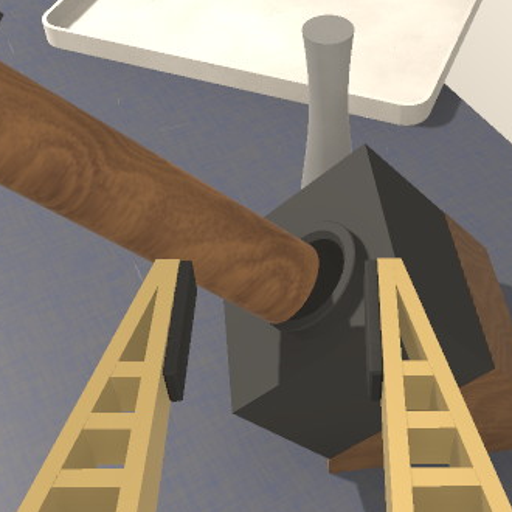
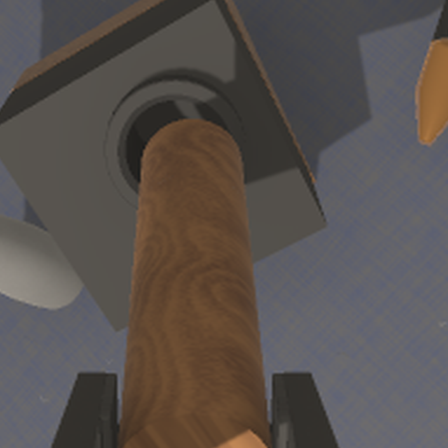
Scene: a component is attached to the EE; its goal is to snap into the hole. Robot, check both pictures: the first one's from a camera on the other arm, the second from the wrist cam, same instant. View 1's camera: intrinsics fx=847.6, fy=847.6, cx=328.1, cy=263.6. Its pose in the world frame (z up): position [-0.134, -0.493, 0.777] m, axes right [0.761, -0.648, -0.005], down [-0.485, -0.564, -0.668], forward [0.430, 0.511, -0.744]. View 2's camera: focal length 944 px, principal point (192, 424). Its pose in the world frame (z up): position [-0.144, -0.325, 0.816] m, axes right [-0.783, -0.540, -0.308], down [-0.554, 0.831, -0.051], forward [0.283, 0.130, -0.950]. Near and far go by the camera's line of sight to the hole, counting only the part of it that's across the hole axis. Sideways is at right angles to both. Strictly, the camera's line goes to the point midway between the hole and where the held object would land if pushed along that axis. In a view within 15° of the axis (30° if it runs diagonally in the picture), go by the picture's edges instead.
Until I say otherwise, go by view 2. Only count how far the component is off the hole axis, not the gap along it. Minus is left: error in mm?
5 mm
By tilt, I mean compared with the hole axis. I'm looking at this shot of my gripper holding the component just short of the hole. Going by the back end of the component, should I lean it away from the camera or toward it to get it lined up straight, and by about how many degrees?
Toward the camera, 7°
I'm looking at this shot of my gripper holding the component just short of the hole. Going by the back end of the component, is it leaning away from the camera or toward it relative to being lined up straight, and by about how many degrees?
Away from the camera, 7°
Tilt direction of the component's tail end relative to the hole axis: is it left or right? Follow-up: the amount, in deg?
0°
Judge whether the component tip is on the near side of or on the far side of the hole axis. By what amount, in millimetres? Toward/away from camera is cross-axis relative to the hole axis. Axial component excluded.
far side, 3 mm
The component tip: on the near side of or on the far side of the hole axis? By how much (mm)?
far side, 3 mm
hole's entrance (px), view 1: (306, 274)
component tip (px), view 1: (289, 283)
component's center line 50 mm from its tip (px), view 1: (157, 210)
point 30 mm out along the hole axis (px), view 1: (240, 230)
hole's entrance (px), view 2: (175, 153)
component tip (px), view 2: (191, 167)
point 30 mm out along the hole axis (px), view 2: (173, 189)
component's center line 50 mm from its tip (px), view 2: (192, 260)
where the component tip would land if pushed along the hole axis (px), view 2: (191, 163)
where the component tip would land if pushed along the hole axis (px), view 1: (296, 288)
